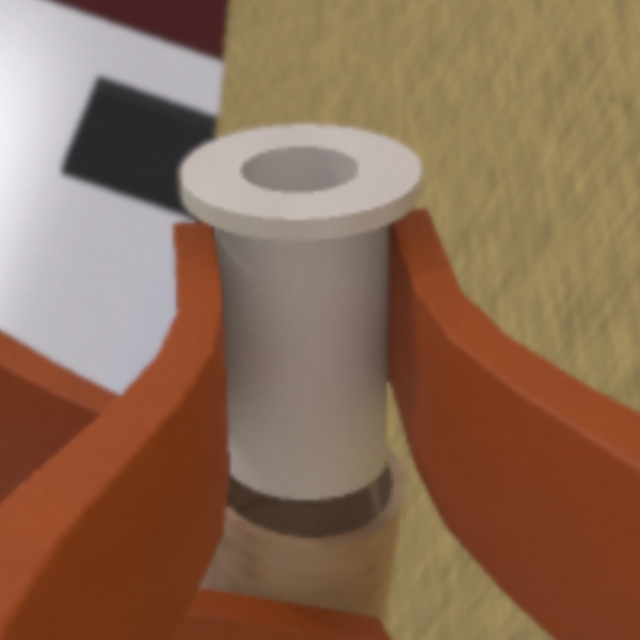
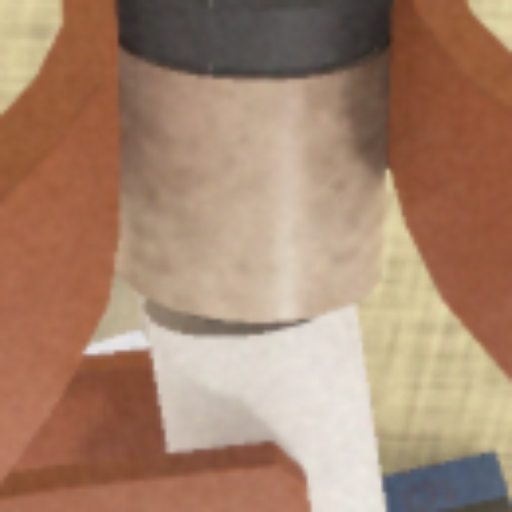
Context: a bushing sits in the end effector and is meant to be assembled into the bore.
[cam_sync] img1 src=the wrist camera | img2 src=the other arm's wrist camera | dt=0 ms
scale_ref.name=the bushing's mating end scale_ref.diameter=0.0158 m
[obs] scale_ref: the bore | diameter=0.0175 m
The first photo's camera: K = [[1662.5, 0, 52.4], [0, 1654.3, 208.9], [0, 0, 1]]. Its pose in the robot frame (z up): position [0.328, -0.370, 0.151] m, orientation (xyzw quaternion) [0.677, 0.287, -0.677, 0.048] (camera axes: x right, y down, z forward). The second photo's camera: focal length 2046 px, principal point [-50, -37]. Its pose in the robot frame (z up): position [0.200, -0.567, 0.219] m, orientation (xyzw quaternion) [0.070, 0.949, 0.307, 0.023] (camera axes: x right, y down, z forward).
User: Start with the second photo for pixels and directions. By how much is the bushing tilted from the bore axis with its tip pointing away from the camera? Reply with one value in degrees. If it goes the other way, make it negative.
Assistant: 4
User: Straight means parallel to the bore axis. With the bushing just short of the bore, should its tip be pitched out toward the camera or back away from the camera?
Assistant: Out toward the camera
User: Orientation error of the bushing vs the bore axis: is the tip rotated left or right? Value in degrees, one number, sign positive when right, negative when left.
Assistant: -9
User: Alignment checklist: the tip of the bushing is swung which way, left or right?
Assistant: left
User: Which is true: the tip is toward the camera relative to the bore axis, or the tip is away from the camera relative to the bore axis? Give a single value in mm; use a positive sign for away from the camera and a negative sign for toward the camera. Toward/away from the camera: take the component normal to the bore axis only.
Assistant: 0
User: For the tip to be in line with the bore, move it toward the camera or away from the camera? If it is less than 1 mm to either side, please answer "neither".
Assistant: neither
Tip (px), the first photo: [304, 453]
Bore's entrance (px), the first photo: [301, 474]
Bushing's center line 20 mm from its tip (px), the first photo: [301, 269]
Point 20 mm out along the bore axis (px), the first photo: [318, 310]
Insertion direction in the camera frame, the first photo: [0.01, 0.83, 0.55]
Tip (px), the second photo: [247, 293]
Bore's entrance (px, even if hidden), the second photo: [248, 261]
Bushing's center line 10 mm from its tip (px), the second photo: [266, 415]
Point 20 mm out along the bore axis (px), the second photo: [244, 494]
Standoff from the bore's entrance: 3 mm
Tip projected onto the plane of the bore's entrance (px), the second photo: [248, 260]
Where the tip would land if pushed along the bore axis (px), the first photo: [302, 474]
